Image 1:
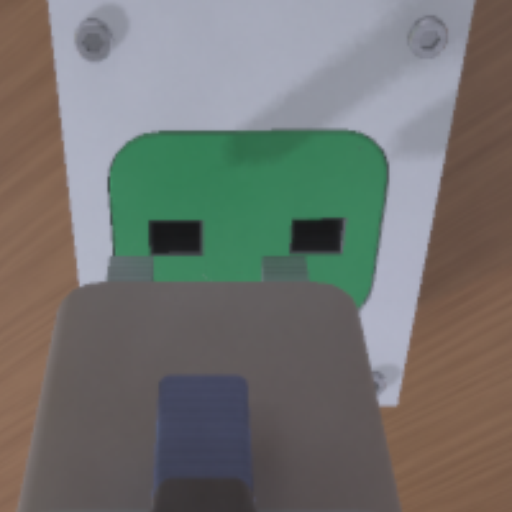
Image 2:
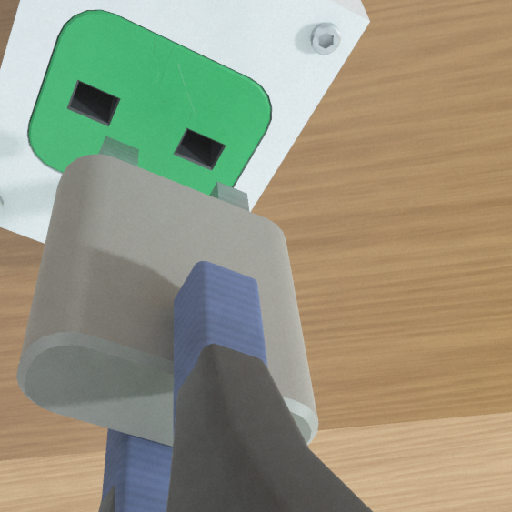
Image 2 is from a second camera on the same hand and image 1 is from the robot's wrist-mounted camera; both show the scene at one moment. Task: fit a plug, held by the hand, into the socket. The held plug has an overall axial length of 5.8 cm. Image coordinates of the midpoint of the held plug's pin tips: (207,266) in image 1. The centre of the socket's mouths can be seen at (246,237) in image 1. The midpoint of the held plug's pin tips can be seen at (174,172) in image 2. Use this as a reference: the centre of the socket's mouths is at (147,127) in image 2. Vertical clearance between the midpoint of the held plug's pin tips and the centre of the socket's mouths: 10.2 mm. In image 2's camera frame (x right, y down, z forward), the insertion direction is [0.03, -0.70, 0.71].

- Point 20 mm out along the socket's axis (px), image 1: (255,309)
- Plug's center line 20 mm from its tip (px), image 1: (208,347)
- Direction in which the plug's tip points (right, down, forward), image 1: [0.00, -0.71, 0.71]
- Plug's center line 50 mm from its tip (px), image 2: (173,368)
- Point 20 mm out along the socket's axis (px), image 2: (141,183)
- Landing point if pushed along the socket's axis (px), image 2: (175,145)
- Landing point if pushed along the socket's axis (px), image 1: (205,231)

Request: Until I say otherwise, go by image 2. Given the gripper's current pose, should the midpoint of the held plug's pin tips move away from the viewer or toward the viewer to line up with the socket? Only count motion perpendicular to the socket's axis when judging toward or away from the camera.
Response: Toward

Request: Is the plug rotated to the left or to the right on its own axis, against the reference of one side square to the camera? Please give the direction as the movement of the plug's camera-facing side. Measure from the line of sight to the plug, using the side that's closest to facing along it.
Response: Right

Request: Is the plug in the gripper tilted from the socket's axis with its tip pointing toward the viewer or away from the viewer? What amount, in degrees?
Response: 0°

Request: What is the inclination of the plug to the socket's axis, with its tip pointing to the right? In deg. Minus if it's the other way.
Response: -1

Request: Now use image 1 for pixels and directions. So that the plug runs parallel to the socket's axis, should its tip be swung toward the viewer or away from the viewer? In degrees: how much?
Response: 0°
